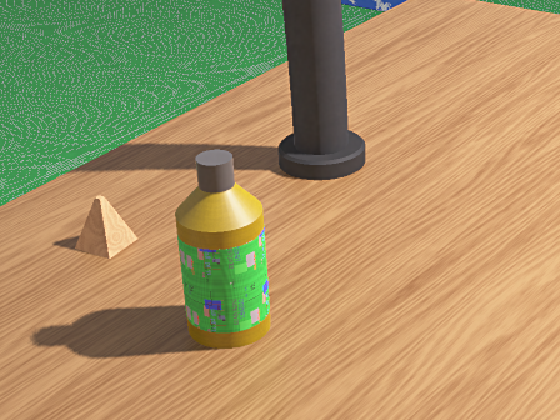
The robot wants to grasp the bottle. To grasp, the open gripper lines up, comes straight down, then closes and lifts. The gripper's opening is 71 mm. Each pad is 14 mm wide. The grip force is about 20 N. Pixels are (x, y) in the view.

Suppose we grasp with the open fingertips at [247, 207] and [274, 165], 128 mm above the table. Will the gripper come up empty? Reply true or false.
true
